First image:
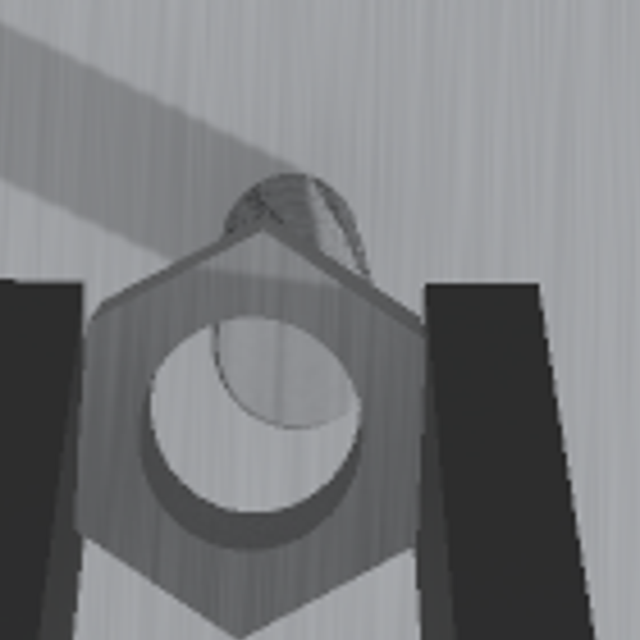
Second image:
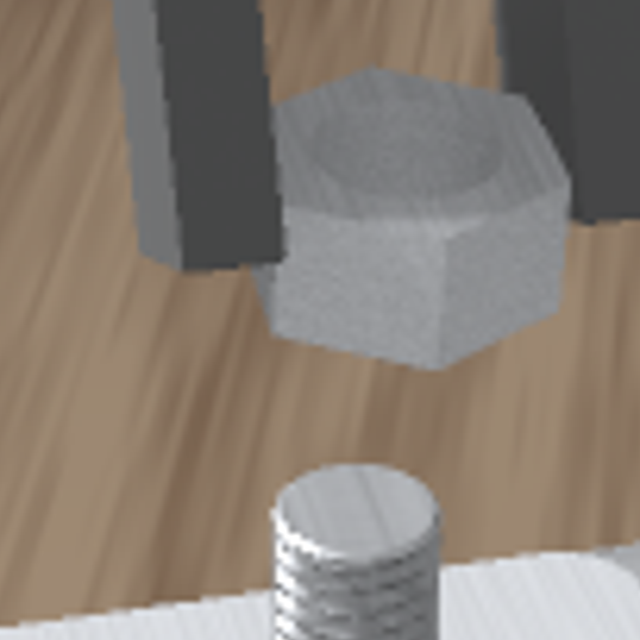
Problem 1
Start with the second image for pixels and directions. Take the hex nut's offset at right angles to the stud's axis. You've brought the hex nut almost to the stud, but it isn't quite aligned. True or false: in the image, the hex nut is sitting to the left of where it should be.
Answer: False
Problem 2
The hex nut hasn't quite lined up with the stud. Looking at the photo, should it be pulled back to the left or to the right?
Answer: It should be pulled back to the left.
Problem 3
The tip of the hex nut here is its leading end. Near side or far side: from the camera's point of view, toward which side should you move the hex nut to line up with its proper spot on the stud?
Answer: Near side
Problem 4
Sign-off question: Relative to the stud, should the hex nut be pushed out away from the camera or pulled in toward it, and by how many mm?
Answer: In toward the camera, 1.0 mm
